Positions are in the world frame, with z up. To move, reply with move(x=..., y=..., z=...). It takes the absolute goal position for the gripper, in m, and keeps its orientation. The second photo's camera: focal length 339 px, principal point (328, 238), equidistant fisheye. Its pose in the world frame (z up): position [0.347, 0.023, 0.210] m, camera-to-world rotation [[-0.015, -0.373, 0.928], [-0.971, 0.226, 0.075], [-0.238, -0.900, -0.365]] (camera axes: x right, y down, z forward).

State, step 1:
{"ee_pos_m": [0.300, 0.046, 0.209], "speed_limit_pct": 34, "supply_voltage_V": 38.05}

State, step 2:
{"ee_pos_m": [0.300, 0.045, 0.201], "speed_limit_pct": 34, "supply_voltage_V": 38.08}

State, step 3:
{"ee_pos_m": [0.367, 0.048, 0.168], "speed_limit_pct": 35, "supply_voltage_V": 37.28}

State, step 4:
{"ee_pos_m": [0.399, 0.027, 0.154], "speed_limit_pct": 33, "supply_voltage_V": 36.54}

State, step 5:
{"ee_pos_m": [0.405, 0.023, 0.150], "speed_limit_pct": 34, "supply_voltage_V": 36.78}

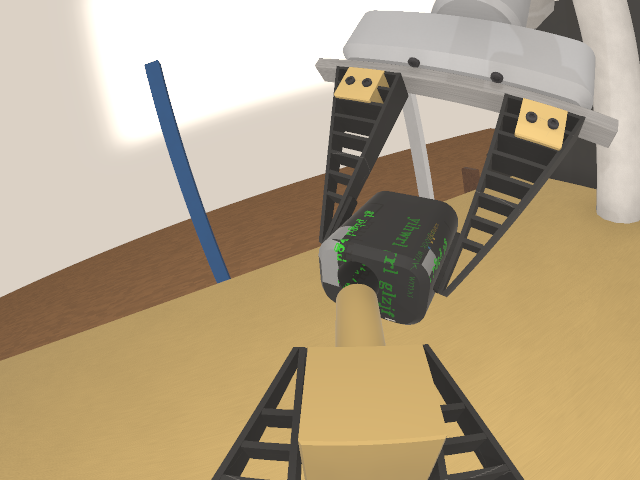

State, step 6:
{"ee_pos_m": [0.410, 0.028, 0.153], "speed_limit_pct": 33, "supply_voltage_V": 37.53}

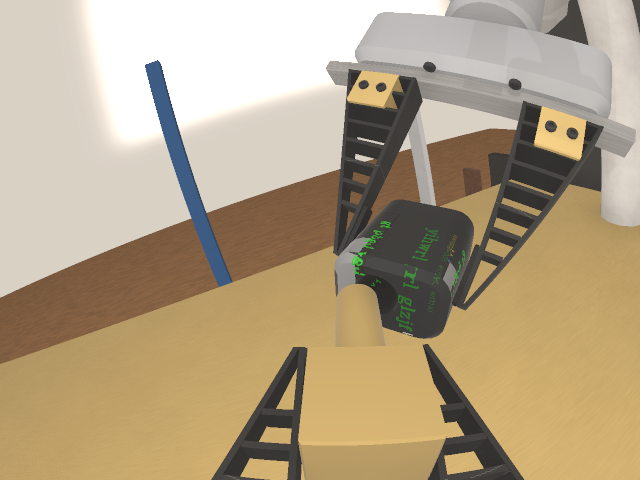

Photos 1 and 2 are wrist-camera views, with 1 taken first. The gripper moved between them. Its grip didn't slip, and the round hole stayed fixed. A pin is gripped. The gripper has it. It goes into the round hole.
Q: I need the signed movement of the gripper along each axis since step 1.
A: [0.110, -0.018, -0.056]
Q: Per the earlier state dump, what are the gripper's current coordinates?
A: [0.410, 0.028, 0.153]
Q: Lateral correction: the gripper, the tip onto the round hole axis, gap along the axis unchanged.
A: move(x=0.407, y=0.024, z=0.154)
